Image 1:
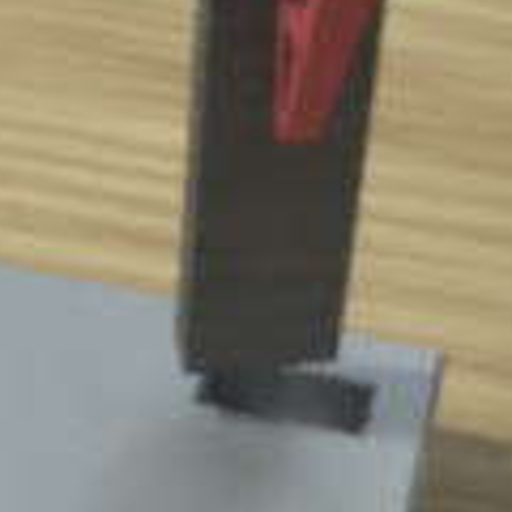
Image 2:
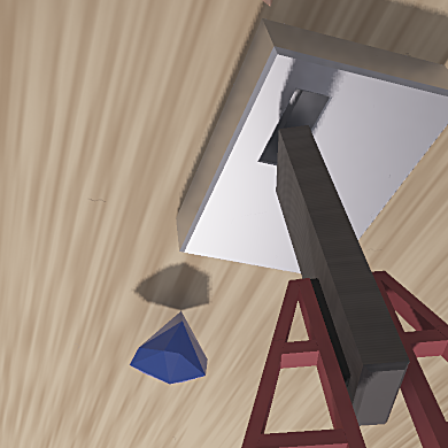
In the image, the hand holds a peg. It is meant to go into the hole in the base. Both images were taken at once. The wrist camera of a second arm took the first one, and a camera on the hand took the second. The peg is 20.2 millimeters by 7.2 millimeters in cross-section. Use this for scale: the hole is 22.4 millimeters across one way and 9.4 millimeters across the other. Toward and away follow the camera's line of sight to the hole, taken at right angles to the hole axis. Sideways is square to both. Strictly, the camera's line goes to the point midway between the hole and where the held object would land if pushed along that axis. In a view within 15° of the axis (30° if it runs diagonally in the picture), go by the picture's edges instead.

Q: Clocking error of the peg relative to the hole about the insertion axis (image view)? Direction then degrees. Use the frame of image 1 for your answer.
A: CCW 23 deg
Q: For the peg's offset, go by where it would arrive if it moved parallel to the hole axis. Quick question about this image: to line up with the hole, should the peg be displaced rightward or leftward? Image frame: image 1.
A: It should be displaced rightward.
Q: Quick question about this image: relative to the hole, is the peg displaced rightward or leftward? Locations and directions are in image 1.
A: It's displaced leftward.
